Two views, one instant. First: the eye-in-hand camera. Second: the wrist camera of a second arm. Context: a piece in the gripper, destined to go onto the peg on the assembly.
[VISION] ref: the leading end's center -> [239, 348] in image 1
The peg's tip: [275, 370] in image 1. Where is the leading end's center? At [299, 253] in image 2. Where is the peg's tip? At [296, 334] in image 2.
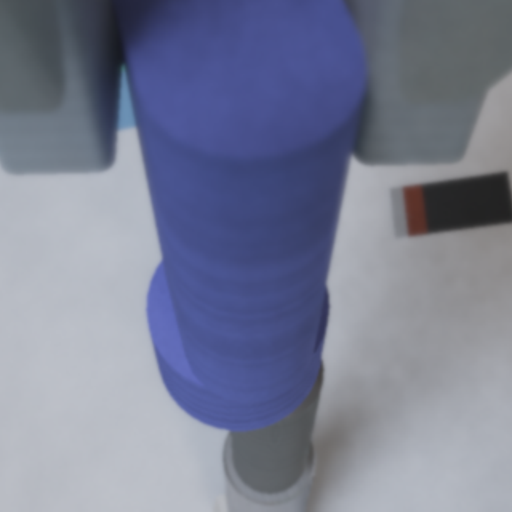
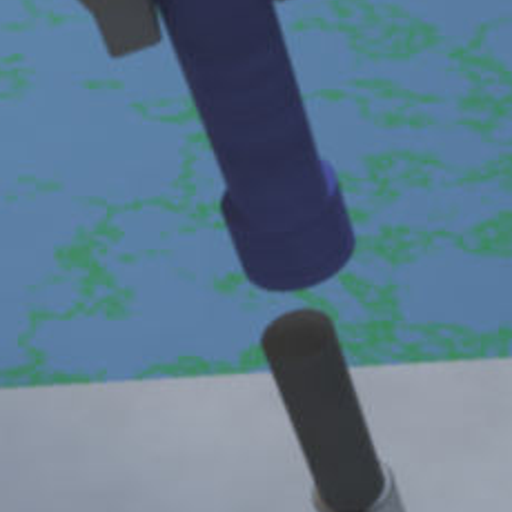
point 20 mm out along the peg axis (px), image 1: [279, 320]
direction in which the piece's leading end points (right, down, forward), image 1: [-0.01, 0.58, 0.81]
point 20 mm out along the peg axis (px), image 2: [270, 262]
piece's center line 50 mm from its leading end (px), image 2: [226, 40]
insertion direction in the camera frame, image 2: [0.29, 0.70, 0.65]
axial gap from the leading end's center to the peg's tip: 17.6 mm
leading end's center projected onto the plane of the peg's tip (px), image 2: [320, 317]
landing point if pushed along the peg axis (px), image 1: [240, 389]

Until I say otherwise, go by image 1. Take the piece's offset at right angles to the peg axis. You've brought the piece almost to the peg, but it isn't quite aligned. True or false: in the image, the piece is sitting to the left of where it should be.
True

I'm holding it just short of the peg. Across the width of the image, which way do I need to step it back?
To the right.

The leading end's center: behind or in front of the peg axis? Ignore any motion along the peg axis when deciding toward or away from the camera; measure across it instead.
in front

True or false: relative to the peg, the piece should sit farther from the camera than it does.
True
